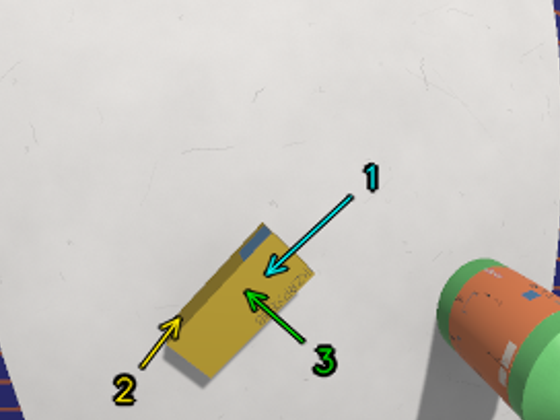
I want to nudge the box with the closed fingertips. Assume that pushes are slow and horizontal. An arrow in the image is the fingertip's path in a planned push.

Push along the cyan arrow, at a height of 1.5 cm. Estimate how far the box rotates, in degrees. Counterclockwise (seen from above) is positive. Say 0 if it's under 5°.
0
